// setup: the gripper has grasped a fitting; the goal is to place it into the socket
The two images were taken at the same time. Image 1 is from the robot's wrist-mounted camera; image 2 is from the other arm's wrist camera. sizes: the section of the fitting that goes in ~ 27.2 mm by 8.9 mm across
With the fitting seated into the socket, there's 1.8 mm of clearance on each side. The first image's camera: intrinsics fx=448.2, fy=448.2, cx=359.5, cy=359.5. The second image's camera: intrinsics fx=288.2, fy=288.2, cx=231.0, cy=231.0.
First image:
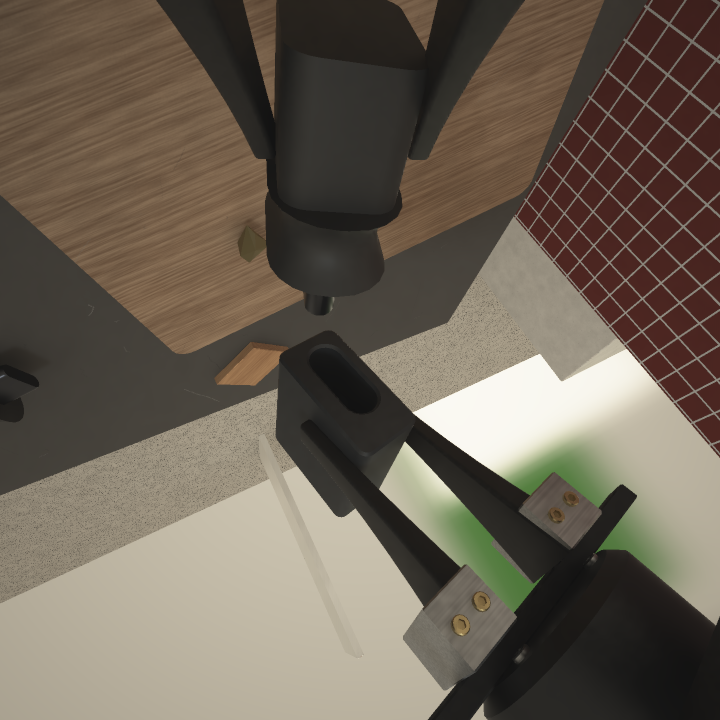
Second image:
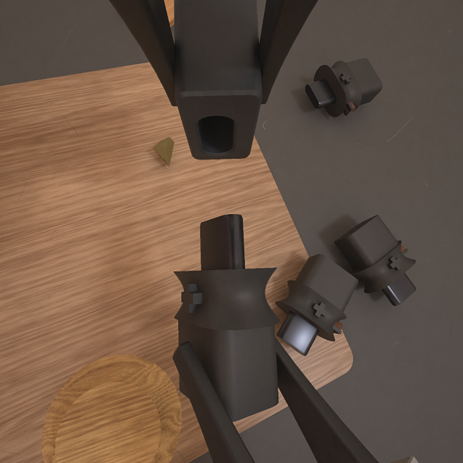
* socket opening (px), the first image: (343, 377)
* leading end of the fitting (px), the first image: (315, 285)
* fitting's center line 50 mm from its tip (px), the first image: (336, 126)
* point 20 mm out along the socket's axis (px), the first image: (352, 340)
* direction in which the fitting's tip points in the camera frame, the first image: [-0.17, 0.60, 0.78]
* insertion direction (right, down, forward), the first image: [-0.17, 0.60, 0.78]
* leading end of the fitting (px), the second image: (219, 219)
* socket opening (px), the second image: (217, 139)
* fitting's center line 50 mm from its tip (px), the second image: (224, 340)
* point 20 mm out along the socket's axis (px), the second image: (218, 191)
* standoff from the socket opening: 26.9 mm
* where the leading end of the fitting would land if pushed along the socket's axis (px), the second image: (217, 159)
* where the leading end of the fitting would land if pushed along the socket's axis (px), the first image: (308, 339)
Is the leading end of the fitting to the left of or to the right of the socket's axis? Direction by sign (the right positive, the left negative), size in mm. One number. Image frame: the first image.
-14.3
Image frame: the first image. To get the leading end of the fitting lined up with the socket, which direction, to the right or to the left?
right
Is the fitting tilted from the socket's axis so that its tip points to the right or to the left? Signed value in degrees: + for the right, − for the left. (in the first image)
0.0
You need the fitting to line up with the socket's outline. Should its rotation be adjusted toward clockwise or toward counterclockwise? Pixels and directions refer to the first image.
It should be adjusted toward counterclockwise.
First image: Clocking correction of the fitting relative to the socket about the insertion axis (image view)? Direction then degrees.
CCW 32.2 deg
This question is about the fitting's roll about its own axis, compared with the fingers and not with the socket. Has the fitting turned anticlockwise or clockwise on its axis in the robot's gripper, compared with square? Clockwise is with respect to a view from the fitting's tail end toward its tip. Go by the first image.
anticlockwise
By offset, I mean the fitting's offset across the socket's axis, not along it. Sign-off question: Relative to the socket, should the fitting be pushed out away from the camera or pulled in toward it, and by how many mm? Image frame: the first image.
In toward the camera, 14.1 mm
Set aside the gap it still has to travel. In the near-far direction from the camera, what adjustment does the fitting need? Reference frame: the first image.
Move it nearer the camera.
